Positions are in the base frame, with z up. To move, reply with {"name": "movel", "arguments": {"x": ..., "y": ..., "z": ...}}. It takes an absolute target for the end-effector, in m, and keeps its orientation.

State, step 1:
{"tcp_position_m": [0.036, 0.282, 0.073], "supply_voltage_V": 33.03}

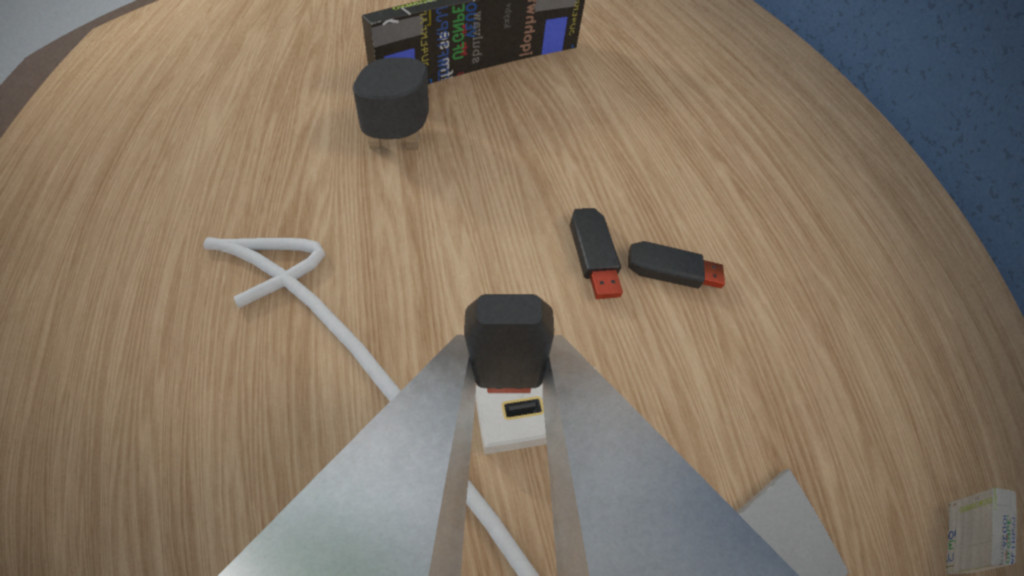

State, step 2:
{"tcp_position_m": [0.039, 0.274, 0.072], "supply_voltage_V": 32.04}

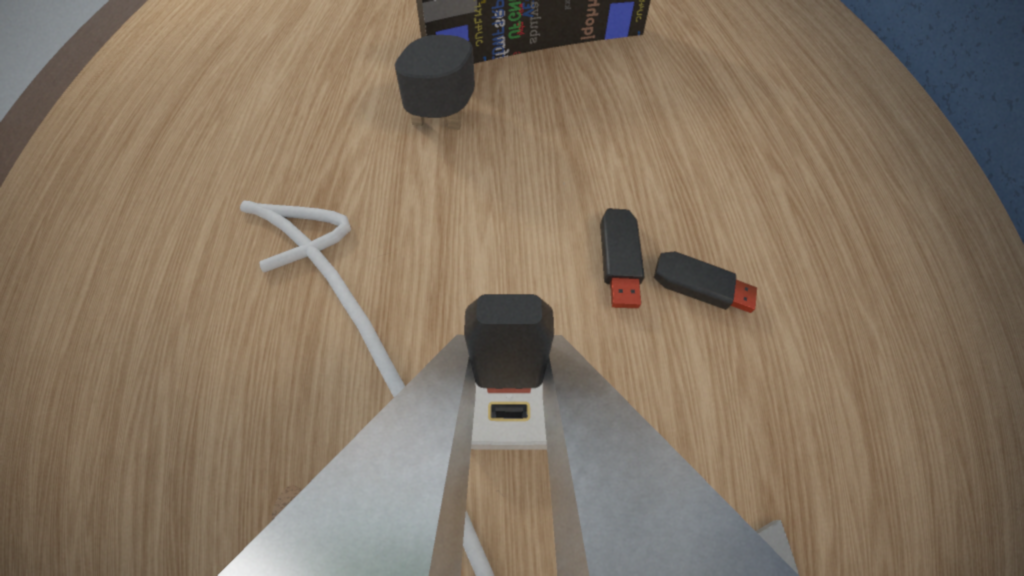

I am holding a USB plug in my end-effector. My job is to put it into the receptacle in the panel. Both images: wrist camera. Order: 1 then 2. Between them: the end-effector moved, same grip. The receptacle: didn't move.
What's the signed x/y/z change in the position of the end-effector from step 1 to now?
[0.003, -0.008, -0.001]
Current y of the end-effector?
0.274
